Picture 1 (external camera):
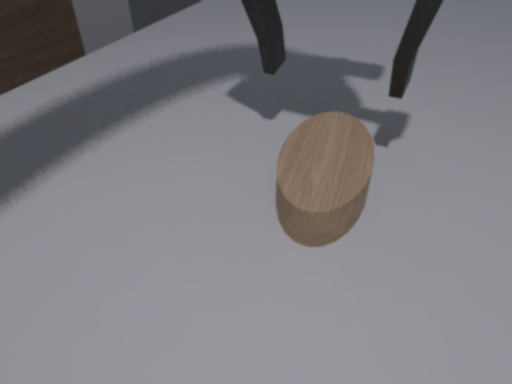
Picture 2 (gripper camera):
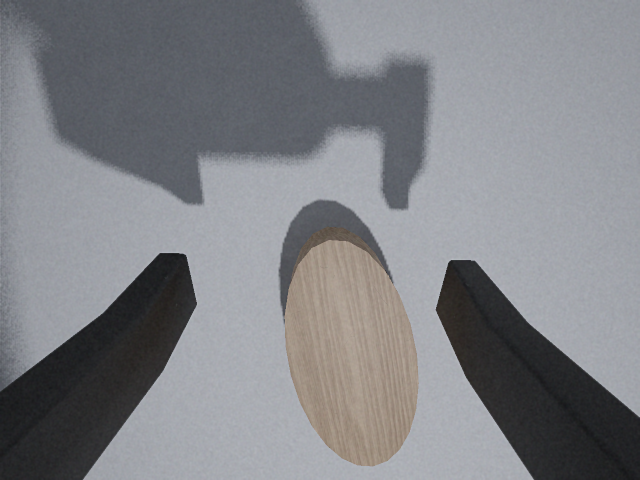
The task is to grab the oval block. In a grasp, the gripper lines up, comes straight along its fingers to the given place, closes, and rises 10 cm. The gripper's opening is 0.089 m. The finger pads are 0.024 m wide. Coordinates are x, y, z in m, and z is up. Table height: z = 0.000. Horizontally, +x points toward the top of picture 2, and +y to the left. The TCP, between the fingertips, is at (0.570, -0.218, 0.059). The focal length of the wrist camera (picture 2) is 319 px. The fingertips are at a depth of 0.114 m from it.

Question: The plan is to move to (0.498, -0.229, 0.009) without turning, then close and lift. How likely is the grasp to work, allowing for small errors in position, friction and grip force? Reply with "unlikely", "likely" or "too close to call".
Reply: likely

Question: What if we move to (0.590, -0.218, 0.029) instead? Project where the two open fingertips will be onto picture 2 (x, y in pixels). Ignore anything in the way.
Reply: (214, 211) and (420, 216)

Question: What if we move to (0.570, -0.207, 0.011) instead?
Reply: (208, 244) and (385, 248)
